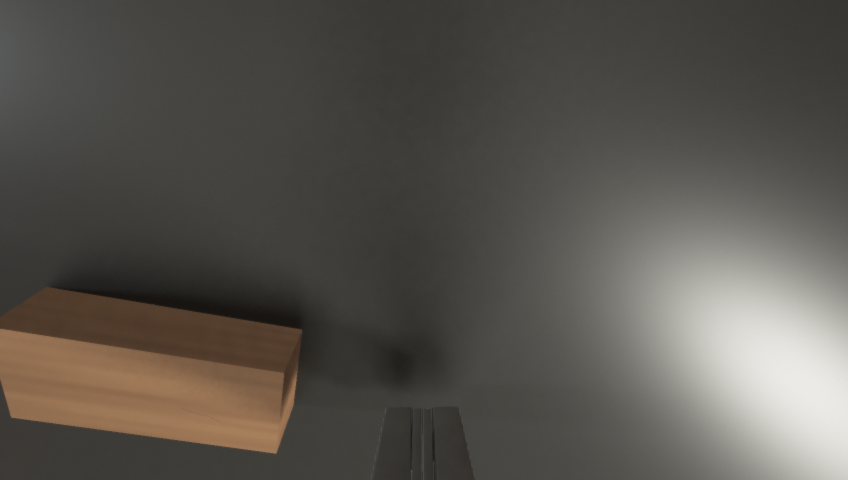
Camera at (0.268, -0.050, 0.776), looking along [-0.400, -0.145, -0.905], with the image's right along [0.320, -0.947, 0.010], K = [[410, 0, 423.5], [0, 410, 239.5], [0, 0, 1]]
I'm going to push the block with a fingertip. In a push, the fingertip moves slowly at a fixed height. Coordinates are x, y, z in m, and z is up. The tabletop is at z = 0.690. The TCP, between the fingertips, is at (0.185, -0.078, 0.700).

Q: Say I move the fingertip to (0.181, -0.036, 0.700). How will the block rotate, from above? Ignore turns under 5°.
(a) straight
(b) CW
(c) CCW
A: a
